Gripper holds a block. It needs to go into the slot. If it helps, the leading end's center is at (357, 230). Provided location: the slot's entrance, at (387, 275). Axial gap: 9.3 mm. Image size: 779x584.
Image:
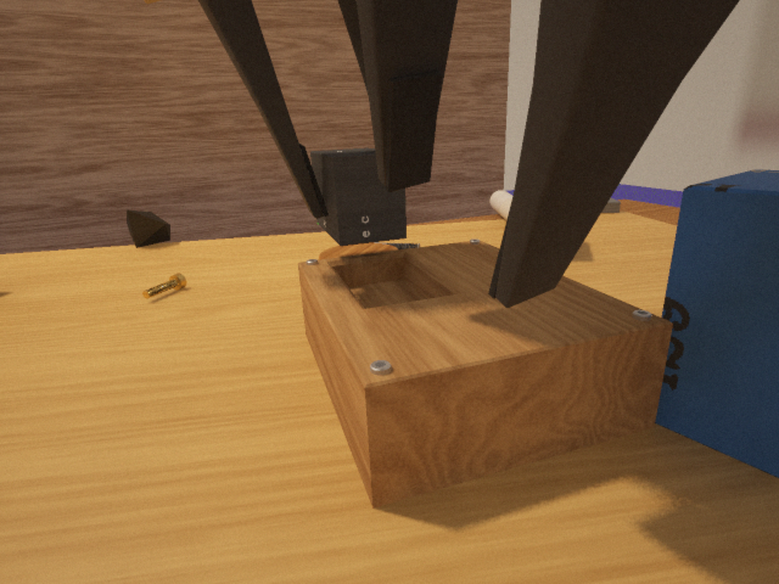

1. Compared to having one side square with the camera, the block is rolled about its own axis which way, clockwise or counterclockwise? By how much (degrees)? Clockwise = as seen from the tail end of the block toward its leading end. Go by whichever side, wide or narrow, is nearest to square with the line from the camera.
14° counterclockwise
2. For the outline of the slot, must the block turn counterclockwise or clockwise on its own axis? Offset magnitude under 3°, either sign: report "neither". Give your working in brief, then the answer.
Across its leading end, its midline runs from (328, 233) to (386, 227)
Matched to the slot, that would run from (328, 233) to (386, 227)
So it's rolled about 0°
Answer: neither
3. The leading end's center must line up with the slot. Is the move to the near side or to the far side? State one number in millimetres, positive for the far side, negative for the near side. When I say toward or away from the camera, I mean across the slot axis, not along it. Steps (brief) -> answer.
Leading end at (357, 230), slot at (387, 275)
Gap along the axis ≈ 9.3 mm
Pushed straight in, it lands at (359, 249)
Its miss has a component of 26.6 px to the far side
Scale that way ≈ 0.64 px/mm
Offset = 26.6 / 0.64 = 41.6 mm
Answer: -41.6
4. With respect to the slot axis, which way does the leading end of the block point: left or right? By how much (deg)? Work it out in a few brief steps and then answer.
Leading end at (357, 230)
30 mm back along its center line: (353, 163)
If it were straight, that would be at (353, 163)
The difference has a component of 0.0 px right
At about 2.26 px/mm, that's 0.0 / 2.26 = 0.0 mm
Its tail end leans asin(0.0 / 30) = 0° that way
Answer: 0°
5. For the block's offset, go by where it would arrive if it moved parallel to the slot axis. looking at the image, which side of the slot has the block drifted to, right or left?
left
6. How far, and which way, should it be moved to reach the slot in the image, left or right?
11.6 mm right
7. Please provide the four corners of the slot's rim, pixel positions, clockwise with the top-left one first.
(331, 262), (402, 253), (459, 291), (367, 306)
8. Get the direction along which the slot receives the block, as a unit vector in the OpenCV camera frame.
[0.04, 0.94, 0.34]
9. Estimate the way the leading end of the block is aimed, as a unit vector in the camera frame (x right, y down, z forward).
[0.04, 0.94, 0.34]
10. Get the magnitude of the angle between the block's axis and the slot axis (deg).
0
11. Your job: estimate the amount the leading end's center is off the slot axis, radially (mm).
43.3
